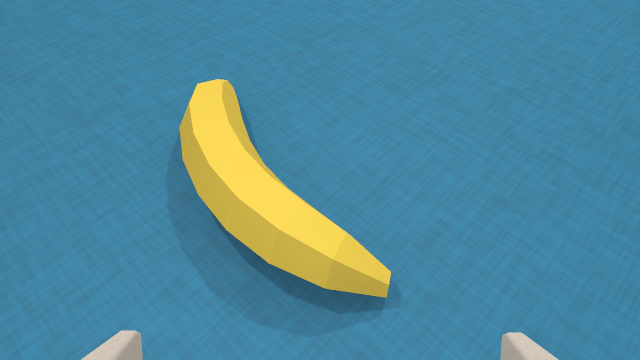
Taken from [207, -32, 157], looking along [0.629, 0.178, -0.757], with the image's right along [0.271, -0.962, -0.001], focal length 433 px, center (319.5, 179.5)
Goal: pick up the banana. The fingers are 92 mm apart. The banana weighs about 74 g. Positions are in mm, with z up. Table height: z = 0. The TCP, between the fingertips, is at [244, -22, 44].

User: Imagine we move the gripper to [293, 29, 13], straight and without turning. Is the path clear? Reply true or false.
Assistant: false

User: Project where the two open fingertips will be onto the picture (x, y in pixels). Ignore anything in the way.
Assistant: [117, 226] and [346, 227]
